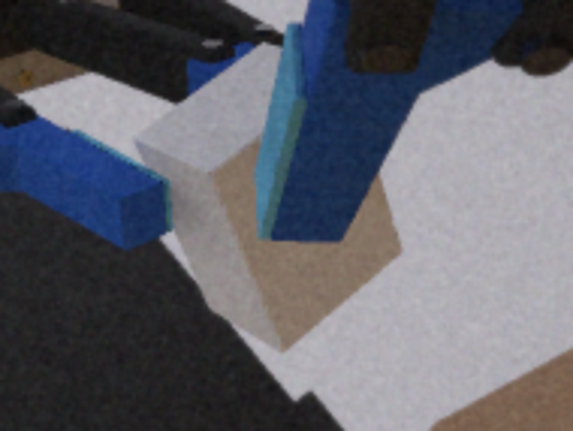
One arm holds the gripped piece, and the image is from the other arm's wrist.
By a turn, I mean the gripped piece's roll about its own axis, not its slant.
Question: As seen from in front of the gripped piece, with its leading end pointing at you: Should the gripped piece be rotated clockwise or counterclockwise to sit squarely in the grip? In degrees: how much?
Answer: 18° clockwise

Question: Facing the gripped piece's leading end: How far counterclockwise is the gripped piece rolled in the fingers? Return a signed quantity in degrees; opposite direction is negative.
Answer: 18

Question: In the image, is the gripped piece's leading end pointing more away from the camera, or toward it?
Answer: toward

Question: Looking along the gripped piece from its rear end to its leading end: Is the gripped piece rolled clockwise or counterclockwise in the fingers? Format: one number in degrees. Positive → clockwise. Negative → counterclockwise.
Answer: 18
